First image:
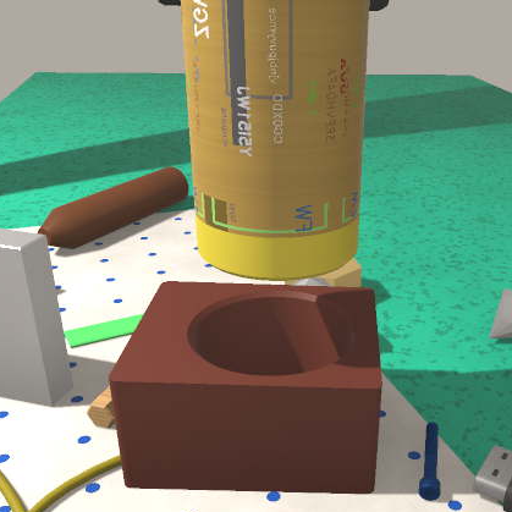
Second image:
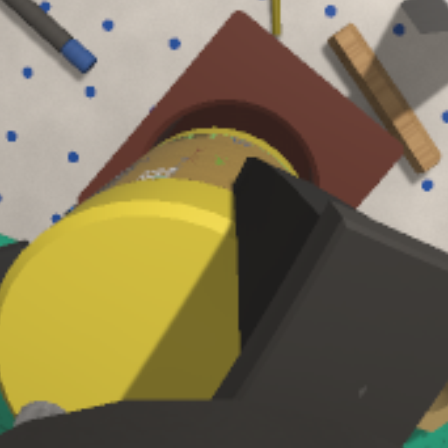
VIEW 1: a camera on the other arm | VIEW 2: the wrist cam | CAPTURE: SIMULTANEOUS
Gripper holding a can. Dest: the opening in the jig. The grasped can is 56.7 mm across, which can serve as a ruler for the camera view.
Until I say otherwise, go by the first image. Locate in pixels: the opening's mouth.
[274, 328]

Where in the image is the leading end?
[278, 249]

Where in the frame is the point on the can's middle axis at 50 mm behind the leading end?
[277, 107]

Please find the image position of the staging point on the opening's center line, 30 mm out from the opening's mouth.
[273, 255]

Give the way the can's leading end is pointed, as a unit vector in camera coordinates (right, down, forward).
[-0.04, 0.89, 0.45]

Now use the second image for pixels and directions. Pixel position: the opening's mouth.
[225, 192]

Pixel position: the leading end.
[214, 219]

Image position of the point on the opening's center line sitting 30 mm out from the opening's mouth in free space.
[217, 212]

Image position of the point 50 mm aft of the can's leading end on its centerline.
[194, 269]

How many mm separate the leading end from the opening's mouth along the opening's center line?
32.2 mm

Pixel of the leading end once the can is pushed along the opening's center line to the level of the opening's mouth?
[223, 197]

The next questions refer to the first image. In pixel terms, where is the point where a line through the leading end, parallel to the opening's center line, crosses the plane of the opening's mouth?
[279, 327]
